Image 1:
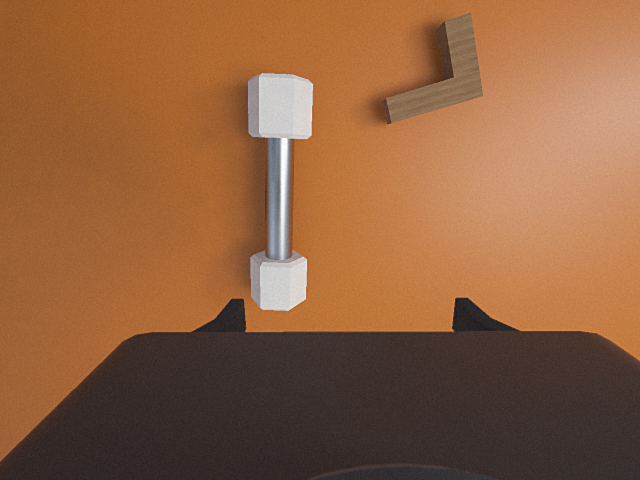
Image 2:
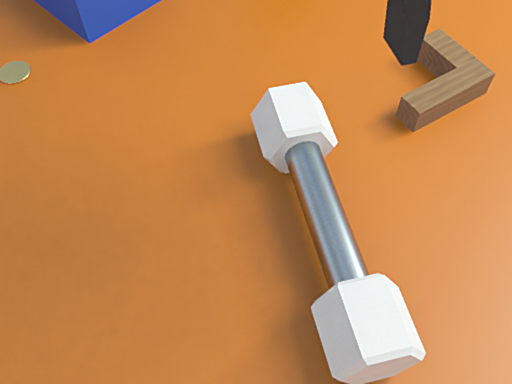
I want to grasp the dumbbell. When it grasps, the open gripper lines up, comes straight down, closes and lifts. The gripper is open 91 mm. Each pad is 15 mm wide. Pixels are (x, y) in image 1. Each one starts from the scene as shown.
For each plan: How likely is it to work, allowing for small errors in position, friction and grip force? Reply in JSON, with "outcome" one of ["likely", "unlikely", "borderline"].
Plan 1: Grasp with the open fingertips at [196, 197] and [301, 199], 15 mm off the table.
{"outcome": "likely"}
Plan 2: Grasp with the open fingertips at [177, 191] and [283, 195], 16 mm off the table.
{"outcome": "unlikely"}
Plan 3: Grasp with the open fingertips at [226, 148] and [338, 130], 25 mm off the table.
{"outcome": "unlikely"}
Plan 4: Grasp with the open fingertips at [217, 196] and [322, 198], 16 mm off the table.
{"outcome": "likely"}
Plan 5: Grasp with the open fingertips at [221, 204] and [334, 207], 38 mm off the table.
{"outcome": "unlikely"}
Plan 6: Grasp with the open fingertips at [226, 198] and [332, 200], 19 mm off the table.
{"outcome": "likely"}
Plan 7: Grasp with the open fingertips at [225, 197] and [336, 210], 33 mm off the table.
{"outcome": "unlikely"}
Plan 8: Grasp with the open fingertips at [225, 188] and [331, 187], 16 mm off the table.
{"outcome": "likely"}
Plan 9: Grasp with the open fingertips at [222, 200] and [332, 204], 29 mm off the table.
{"outcome": "borderline"}
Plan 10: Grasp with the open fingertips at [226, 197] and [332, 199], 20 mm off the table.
{"outcome": "likely"}
